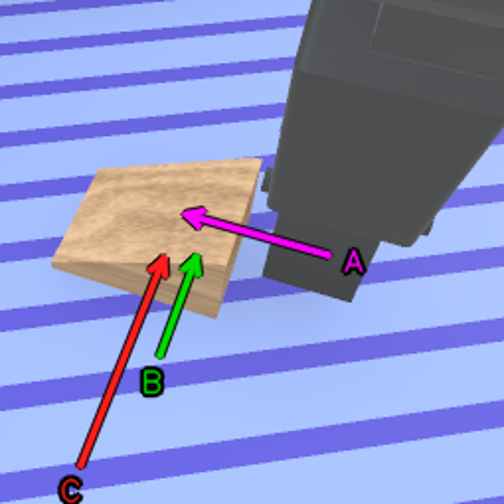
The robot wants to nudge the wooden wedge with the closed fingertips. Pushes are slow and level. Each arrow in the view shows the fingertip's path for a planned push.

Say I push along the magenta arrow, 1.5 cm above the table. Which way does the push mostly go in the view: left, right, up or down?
left

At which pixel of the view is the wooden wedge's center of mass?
(175, 229)

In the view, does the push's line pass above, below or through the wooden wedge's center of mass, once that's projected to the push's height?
Through it

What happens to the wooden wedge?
It slides along with almost no turn.
